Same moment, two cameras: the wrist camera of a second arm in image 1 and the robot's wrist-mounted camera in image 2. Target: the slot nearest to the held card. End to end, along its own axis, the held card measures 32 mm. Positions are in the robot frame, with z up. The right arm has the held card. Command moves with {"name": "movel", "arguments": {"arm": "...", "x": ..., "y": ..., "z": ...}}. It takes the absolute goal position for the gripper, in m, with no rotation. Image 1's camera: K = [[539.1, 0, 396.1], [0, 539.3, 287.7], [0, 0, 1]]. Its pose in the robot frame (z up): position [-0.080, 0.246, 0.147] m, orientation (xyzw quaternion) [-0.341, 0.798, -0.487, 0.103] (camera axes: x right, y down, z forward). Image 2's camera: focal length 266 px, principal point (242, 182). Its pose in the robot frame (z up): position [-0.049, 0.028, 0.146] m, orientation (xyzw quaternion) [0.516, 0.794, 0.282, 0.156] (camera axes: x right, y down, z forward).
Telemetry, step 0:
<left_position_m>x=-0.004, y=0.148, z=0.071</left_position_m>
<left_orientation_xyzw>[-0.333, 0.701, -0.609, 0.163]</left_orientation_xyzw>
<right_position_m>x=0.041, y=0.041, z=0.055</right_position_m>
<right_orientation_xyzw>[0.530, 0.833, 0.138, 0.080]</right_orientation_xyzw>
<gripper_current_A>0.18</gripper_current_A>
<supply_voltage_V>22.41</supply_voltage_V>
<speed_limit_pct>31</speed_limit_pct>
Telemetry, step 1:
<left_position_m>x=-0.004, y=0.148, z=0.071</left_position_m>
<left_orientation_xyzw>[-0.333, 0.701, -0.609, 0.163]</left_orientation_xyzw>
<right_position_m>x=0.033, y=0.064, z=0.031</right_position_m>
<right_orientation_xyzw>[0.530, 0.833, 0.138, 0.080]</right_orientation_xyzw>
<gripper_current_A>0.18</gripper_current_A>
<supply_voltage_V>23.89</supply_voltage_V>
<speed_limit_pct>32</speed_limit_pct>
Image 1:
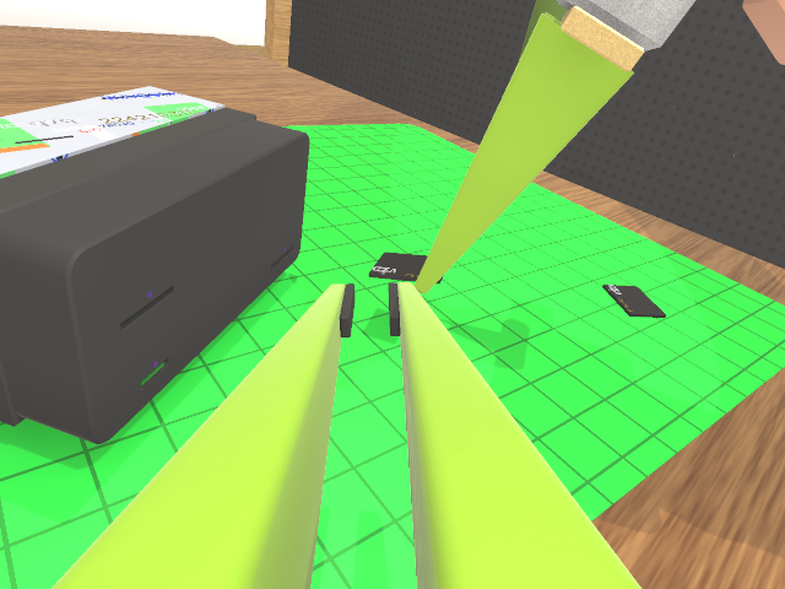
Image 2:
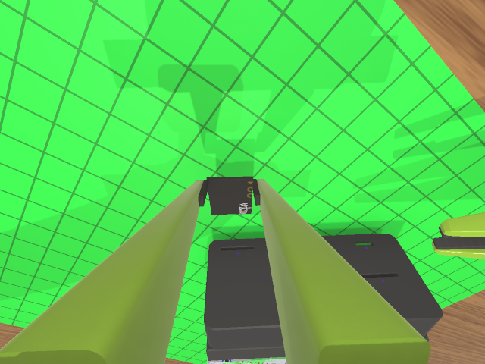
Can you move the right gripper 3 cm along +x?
{"name": "movel", "arguments": {"arm": "right", "x": 0.063, "y": 0.064, "z": 0.031}}
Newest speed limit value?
32%
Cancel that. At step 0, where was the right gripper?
x=0.041, y=0.041, z=0.055
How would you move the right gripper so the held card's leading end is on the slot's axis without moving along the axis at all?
{"name": "movel", "arguments": {"arm": "right", "x": 0.032, "y": 0.067, "z": 0.022}}
